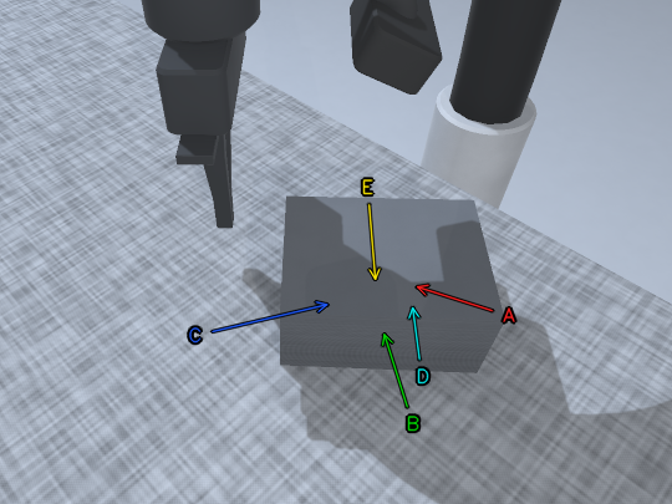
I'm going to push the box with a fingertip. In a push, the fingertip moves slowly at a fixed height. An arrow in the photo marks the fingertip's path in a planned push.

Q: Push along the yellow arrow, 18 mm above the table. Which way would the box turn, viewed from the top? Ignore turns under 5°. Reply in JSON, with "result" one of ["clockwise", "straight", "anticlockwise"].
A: {"result": "straight"}
